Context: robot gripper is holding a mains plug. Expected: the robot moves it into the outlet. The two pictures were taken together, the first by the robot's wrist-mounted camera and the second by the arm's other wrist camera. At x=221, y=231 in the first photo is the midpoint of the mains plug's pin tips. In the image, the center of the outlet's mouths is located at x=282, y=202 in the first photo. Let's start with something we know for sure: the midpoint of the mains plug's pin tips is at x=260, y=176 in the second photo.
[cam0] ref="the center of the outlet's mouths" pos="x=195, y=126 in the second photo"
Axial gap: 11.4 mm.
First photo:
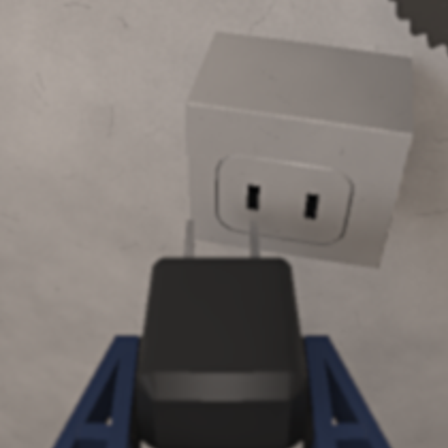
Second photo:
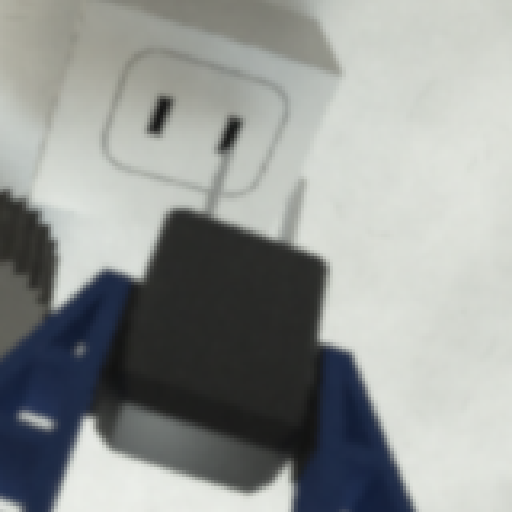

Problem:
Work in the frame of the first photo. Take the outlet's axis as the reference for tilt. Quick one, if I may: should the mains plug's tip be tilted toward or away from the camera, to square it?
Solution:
Toward
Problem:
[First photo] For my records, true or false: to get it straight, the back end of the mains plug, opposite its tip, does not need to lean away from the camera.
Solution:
False
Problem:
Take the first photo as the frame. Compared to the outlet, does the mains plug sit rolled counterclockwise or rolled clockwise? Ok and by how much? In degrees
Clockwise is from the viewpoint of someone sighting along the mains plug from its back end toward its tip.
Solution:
2 deg counterclockwise
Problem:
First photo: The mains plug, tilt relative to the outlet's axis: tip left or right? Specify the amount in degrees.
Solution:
9 deg left
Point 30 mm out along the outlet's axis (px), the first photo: x=258, y=313
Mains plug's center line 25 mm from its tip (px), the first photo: x=221, y=308
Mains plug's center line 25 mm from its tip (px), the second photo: x=231, y=288
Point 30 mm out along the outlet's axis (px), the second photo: x=204, y=221
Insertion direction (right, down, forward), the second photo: [-0.20, -0.54, 0.82]
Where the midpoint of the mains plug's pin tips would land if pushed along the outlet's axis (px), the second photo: x=253, y=144
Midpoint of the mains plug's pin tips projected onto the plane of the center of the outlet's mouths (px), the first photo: x=232, y=193
